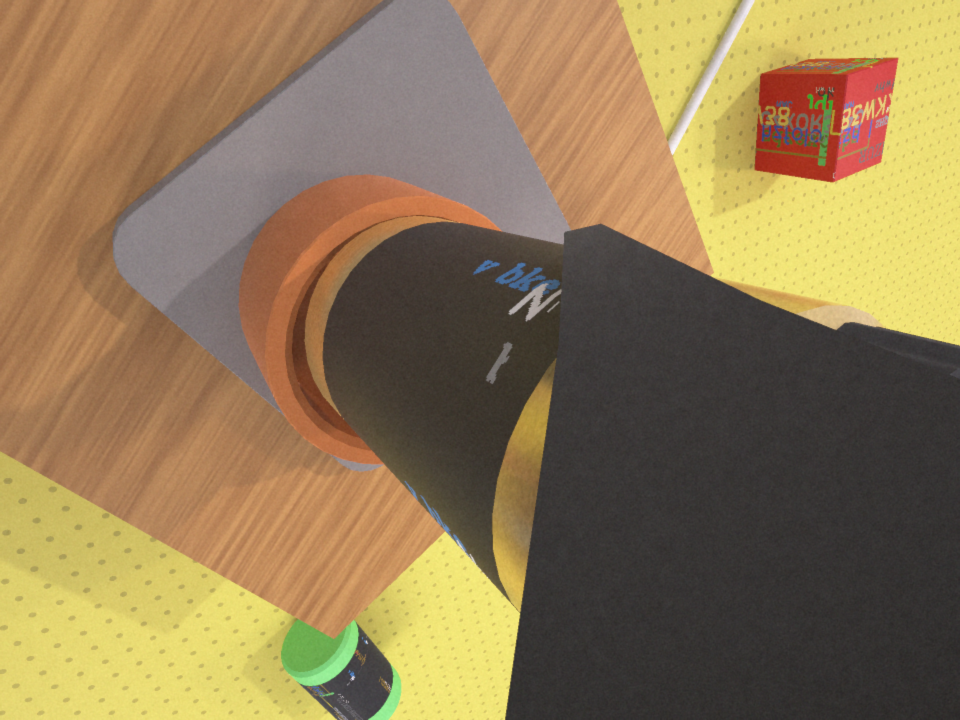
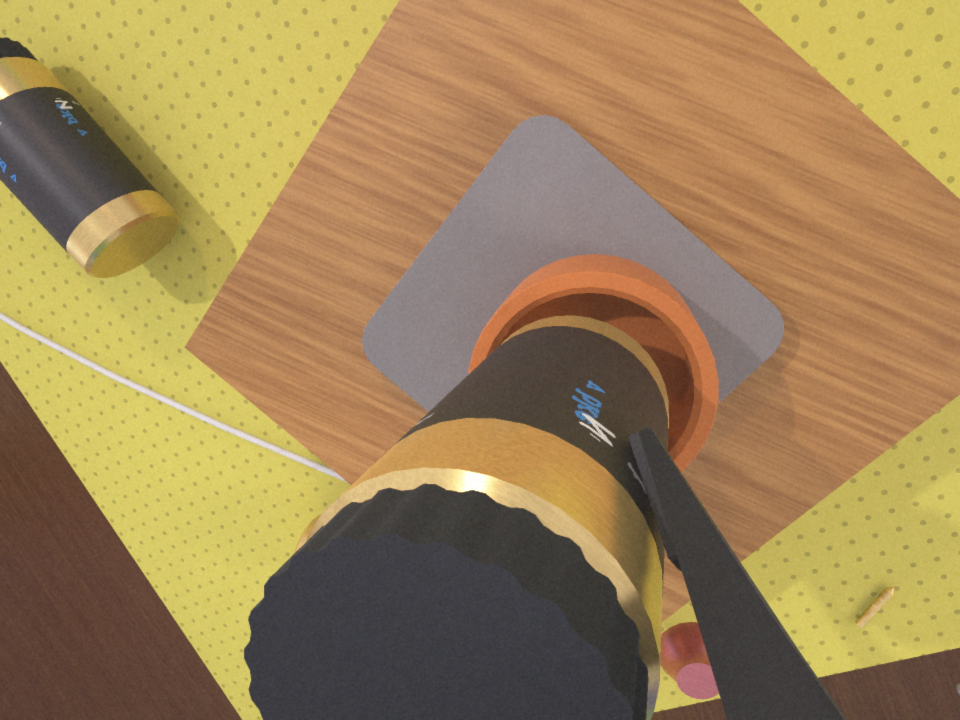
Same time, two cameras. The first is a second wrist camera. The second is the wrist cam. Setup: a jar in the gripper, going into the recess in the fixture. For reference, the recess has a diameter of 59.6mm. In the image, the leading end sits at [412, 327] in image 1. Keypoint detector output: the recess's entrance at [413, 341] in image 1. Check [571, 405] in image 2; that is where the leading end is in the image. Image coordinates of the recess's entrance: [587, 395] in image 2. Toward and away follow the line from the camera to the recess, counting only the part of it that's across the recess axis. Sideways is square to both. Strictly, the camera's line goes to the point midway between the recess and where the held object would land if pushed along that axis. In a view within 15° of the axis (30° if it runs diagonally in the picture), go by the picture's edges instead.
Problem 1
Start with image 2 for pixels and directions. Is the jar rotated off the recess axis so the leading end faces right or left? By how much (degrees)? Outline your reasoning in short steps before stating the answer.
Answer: Leading end at [571, 405]
50 mm back along its center line: [534, 485]
If it were straight, that would be at [557, 490]
The difference has a component of 23.5 px left
At about 4.72 px/mm, that's 23.5 / 4.72 = 5.0 mm
Its rear end leans asin(5.0 / 50) = 6° that way, so its leading end points right
Final answer: Right, 6°
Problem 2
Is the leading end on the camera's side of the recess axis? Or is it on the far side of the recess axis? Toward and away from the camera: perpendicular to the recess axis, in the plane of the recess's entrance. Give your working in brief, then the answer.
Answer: Image 2: leading end at [571, 405], recess at [587, 395]
Image 1: leading end at [412, 327], recess at [413, 341]
Let g be the gap along the axis, d the offset away from image 2's camera, and s the offset to the right in image 2
s ≈ -4.2 mm
In image 2 it looks 3.5 mm out along the axis: 0.35 g + 0.94 d + 0.03 s = 3.5
In image 1 it looks -2.5 mm out along the axis: 0.53 g - 0.75 d + 0.4 s = -2.5
Solving: g = 2.6 mm, d = 2.9 mm
Final answer: Far side
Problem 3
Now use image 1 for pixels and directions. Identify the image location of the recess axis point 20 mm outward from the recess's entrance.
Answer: [447, 372]
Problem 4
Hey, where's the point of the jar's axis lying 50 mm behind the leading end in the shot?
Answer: [530, 395]
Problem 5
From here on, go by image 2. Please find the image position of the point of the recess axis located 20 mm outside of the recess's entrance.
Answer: [585, 421]
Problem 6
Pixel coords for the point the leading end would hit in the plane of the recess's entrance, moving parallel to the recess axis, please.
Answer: [572, 402]
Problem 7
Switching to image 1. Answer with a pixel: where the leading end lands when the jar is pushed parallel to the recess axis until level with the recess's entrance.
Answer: [408, 323]
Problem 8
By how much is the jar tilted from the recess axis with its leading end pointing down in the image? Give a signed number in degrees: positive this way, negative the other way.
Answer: 5
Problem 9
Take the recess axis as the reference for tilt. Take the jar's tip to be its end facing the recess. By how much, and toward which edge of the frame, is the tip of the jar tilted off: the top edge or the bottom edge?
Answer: 5° toward the bottom edge
